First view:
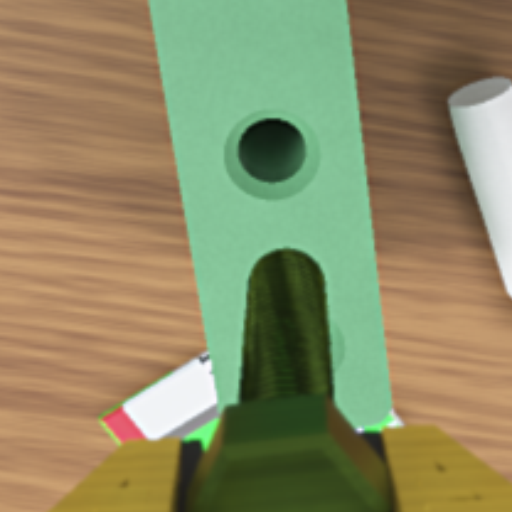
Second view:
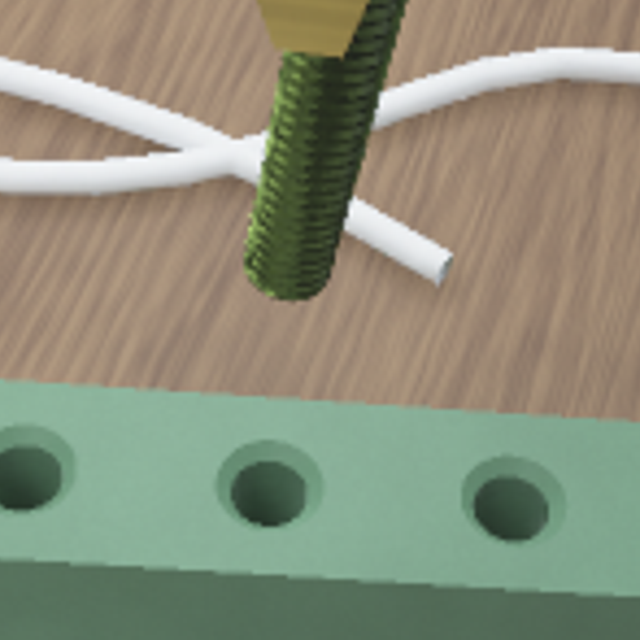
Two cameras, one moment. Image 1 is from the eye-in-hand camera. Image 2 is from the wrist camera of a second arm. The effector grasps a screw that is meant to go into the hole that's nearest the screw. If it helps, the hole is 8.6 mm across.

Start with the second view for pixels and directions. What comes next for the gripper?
Swing the screw's rear end 5.8° to the left, pivoting on its tip. Shift the screw 0.7 mm further from the camera. Then guide it straight in.
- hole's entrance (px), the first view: (272, 155)
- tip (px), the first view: (286, 283)
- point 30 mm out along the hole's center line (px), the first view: (277, 254)
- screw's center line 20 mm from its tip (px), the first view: (286, 361)
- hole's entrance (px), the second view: (269, 485)
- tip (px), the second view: (286, 269)
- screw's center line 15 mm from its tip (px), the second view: (316, 143)
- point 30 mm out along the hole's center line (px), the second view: (284, 312)
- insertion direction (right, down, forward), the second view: [-0.07, 0.49, 0.87]
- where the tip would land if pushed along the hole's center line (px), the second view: (268, 490)
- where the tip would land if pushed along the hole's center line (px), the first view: (278, 155)
